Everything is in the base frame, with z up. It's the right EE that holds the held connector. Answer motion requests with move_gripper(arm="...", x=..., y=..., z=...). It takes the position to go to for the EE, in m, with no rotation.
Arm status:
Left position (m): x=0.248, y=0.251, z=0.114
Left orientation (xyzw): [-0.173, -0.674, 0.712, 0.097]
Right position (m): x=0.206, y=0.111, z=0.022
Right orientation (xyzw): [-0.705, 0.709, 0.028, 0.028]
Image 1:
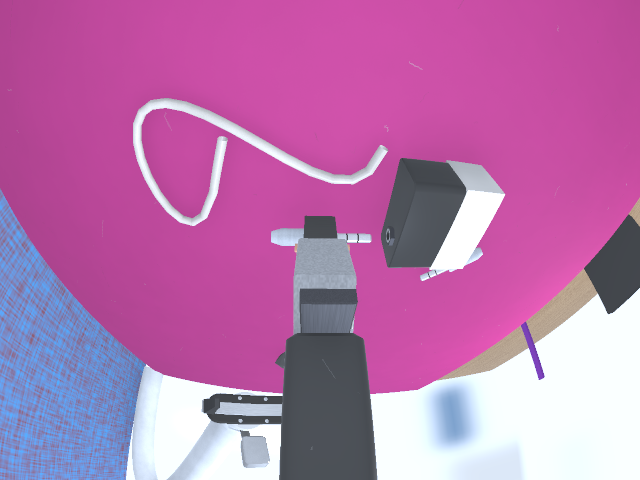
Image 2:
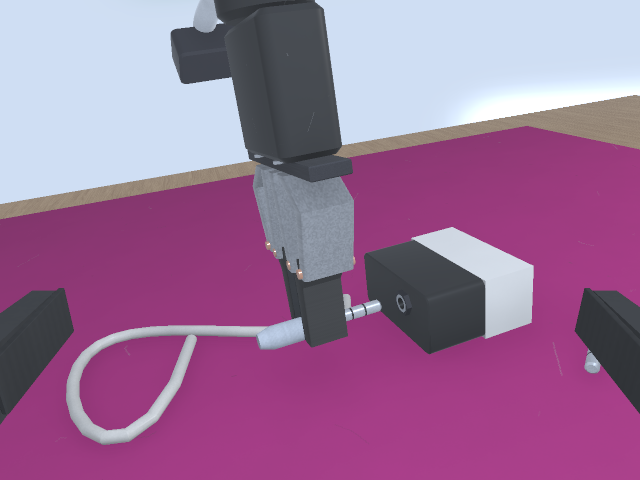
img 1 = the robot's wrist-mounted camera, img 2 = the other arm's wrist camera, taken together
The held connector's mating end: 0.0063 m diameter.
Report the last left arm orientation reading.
[-0.173, -0.674, 0.712, 0.097]
